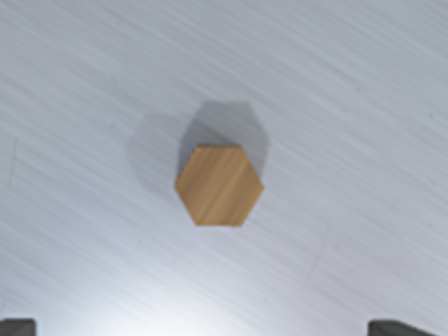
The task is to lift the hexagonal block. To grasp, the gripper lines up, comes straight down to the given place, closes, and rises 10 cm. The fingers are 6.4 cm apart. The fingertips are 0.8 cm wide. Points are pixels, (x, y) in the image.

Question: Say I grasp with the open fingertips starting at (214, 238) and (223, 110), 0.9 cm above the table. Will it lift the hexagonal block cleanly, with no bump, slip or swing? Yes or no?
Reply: Yes
